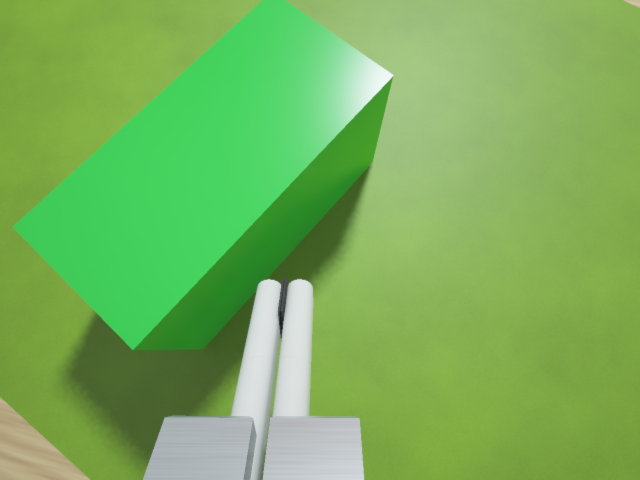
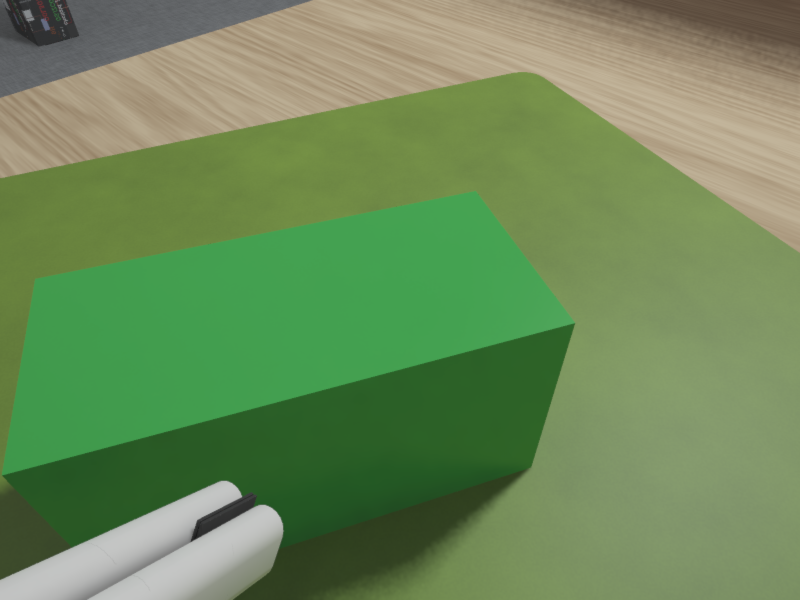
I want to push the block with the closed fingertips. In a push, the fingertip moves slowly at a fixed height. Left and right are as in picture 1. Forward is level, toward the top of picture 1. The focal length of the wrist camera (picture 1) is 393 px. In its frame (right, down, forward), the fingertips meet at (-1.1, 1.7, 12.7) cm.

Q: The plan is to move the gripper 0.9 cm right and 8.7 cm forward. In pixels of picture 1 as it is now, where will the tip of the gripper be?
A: (315, 66)

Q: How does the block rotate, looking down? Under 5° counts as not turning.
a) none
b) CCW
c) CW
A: b

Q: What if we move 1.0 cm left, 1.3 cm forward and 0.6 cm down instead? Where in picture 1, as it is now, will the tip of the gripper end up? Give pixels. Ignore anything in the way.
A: (259, 257)

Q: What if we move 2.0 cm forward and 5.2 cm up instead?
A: (262, 165)

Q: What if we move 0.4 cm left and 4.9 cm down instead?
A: (287, 308)

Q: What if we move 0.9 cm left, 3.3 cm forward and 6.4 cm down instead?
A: (282, 244)
